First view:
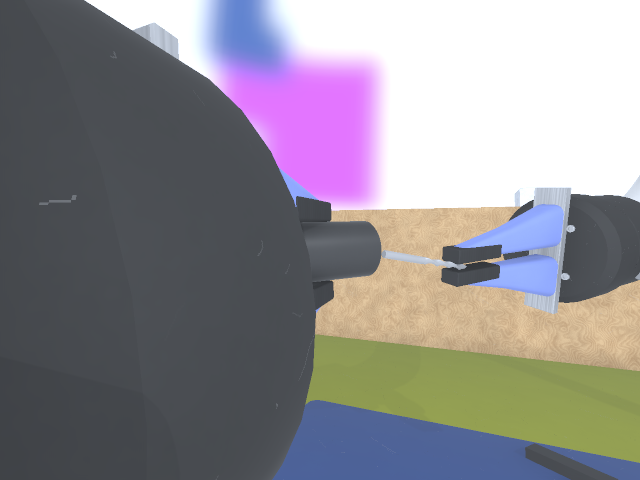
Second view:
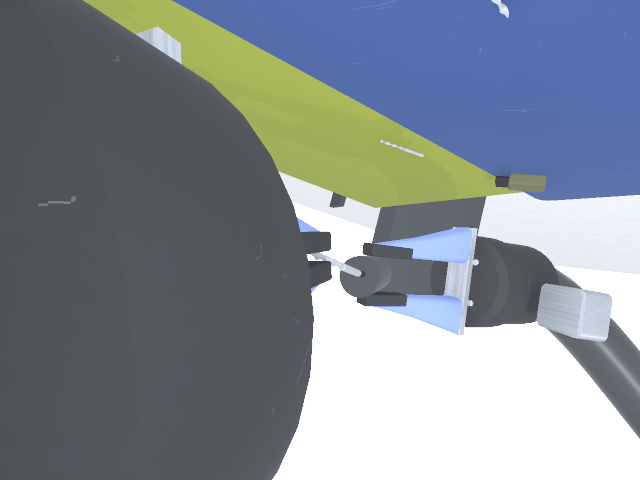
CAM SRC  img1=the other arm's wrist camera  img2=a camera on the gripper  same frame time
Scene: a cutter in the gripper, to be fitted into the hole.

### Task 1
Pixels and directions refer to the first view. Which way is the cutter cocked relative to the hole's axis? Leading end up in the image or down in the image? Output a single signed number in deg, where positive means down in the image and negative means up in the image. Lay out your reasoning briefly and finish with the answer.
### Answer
Leading end at (383, 254)
50 mm back along its center line: (447, 264)
If it were straight, that would be at (454, 248)
The difference has a component of 15.7 px down in the image
At about 1.73 px/mm, that's 15.7 / 1.73 = 9.1 mm
Its rear end leans asin(9.1 / 50) = 10° that way, so its leading end points up in the image
=> -10
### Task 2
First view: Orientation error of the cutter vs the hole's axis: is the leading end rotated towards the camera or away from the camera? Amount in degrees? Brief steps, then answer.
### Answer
Leading end at (383, 254)
50 mm back along its center line: (447, 264)
If it were straight, that would be at (454, 248)
The difference has a component of 6.7 px away from the camera
At about 1.39 px/mm, that's 6.7 / 1.39 = 4.8 mm
Its rear end leans asin(4.8 / 50) = 6° that way, so its leading end points towards the camera
=> Towards, 6°
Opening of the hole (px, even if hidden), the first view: (368, 252)
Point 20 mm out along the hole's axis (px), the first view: (399, 250)
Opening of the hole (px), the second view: (362, 274)
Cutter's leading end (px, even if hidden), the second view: (358, 273)
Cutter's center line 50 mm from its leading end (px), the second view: (326, 259)
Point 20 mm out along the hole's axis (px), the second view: (353, 276)
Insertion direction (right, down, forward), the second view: [0.37, 0.03, 0.93]
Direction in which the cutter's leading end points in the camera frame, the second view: [0.41, 0.22, 0.88]
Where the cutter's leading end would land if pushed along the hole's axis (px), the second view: (362, 272)
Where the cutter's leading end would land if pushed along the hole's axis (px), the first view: (367, 255)
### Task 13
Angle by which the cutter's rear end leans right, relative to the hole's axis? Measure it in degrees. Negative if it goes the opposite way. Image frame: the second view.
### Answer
-3
